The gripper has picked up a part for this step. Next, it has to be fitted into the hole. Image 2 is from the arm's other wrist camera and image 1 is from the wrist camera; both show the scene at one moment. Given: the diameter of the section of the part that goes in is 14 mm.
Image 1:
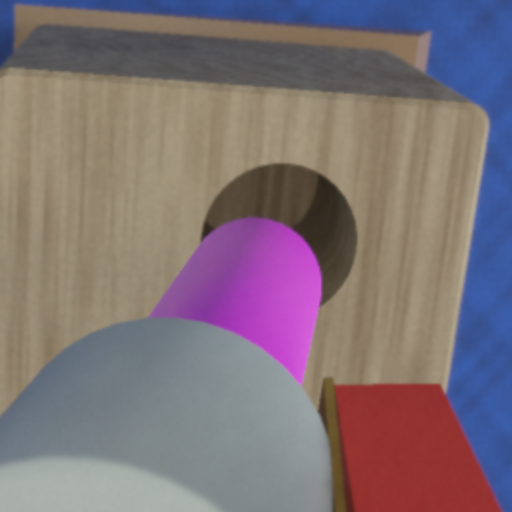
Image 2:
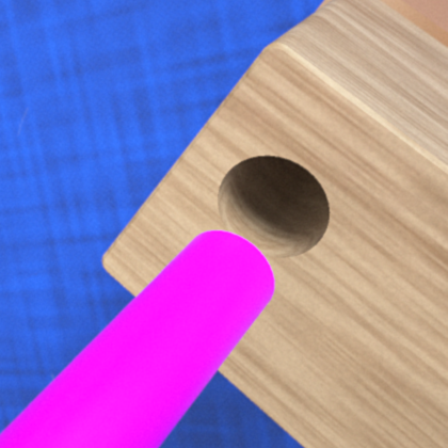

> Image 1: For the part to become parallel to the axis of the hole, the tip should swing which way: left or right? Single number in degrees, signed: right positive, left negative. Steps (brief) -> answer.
Tip at (254, 285)
50 mm back along its center line: (190, 430)
If it were straight, that would be at (303, 462)
The difference has a component of 113.1 px left
At about 14.13 px/mm, that's 113.1 / 14.13 = 8.0 mm
Its back end leans asin(8.0 / 50) = 9° that way, so its tip points right
So: -9

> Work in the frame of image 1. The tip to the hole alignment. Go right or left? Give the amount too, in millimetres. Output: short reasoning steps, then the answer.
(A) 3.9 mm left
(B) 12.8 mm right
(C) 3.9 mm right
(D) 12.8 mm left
Tip at (254, 285), hole at (279, 243)
Gap along the axis ≈ 15.7 mm
Pushed straight in, it lands at (244, 250)
Its miss has a component of 34.5 px left
Scale that way ≈ 8.77 px/mm
Offset = 34.5 / 8.77 = 3.9 mm
So: C

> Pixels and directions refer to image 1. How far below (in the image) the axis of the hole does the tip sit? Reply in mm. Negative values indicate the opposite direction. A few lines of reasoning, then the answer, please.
Tip at (254, 285), hole at (279, 243)
Gap along the axis ≈ 15.7 mm
Pushed straight in, it lands at (244, 250)
Its miss has a component of 7.0 px toward the bottom of the picture
Scale that way ≈ 8.77 px/mm
Offset = 7.0 / 8.77 = 0.8 mm
So: 0.8

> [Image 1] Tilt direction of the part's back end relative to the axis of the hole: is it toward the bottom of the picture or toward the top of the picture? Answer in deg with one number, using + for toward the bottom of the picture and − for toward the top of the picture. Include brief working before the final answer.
Tip at (254, 285)
50 mm back along its center line: (190, 430)
If it were straight, that would be at (303, 462)
The difference has a component of 29.2 px toward the top of the picture
At about 13.26 px/mm, that's 29.2 / 13.26 = 2.2 mm
Its back end leans asin(2.2 / 50) = 3° that way, so its tip points toward the bottom of the picture
So: -3
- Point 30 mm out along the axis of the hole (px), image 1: (306, 314)
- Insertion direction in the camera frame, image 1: [-0.03, -0.42, 0.91]
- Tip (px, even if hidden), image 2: (230, 269)
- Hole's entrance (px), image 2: (271, 207)
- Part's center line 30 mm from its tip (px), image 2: (121, 395)
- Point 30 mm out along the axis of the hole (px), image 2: (205, 293)
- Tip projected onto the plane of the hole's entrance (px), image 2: (262, 227)

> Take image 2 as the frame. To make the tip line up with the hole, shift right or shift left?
Right

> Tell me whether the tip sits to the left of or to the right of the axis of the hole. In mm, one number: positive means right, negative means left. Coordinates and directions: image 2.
-1.0

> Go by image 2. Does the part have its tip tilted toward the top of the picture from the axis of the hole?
Yes

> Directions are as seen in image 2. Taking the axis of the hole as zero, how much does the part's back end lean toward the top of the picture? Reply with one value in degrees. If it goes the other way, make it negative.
-7
